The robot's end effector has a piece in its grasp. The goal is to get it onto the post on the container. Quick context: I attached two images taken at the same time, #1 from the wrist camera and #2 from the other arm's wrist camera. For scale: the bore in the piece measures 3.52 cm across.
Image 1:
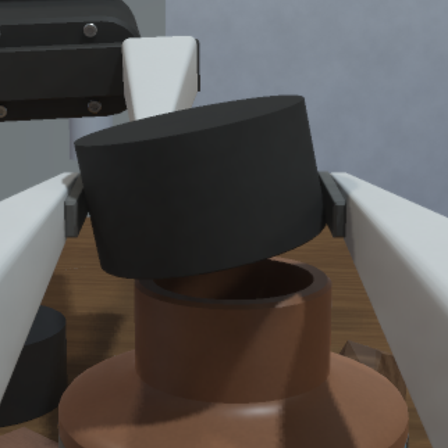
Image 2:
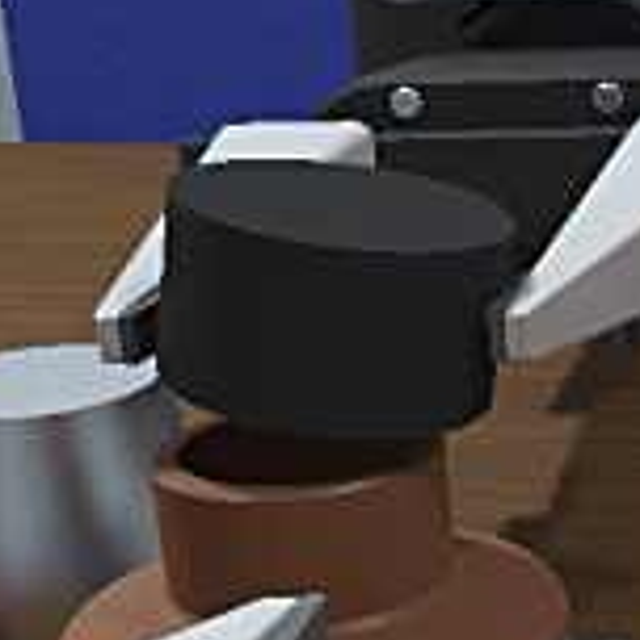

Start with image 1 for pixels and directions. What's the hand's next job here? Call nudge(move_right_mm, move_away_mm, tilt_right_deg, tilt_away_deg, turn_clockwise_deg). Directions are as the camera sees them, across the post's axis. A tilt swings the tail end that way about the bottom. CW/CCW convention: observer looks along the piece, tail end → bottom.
nudge(3.3, 3.0, 11, 1, 0)
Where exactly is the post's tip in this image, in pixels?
(232, 276)
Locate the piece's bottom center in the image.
(213, 241)
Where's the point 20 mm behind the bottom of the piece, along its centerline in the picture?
(190, 125)
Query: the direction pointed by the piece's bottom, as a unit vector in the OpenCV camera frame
[0.19, 0.97, 0.13]
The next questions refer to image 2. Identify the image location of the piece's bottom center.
(326, 380)
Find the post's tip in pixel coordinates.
(297, 444)
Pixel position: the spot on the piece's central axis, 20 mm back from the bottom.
(342, 211)
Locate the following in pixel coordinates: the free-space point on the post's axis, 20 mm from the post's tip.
(278, 275)
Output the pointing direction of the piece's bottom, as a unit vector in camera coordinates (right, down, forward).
[-0.15, 0.91, 0.39]
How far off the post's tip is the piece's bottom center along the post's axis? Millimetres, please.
7 mm
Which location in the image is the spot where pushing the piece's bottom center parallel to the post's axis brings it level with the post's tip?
(332, 436)
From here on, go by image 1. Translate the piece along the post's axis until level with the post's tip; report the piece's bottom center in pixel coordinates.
(213, 281)
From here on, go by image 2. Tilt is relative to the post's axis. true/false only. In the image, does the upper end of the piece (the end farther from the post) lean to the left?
false
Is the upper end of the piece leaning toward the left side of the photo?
No
